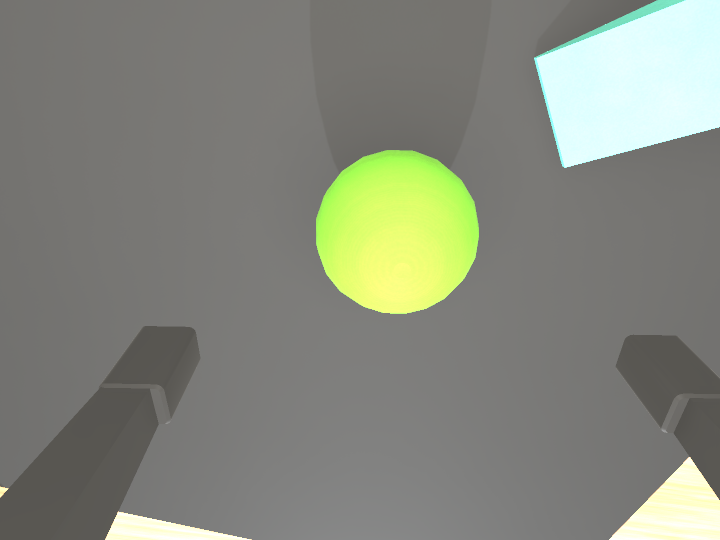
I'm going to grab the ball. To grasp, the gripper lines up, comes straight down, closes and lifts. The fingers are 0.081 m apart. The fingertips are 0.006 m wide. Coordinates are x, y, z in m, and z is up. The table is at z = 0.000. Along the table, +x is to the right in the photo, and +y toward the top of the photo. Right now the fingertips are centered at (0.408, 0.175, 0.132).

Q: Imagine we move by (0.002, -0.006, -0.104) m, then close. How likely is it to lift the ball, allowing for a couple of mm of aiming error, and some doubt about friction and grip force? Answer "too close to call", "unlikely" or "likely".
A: likely
